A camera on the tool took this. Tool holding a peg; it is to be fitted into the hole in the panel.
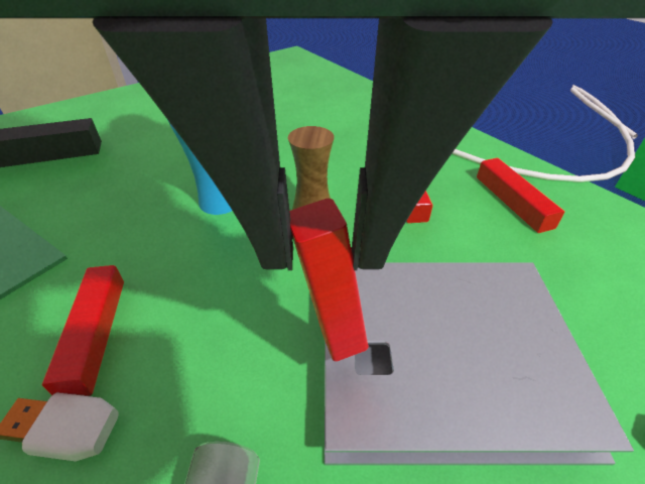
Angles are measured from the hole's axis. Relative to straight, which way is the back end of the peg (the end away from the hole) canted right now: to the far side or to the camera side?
Camera side
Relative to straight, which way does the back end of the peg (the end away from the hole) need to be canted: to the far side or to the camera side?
Far side
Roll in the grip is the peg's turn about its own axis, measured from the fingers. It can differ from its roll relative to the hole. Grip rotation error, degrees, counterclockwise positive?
+18°
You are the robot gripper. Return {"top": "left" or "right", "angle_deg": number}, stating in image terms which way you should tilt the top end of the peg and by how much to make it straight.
{"top": "right", "angle_deg": 10}
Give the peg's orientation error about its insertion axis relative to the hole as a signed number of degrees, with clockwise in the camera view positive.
-17°
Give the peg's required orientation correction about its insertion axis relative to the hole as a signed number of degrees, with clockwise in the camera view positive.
17°
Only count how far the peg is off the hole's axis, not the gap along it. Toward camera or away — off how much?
2.1 mm toward the camera.
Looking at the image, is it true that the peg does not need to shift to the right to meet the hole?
No
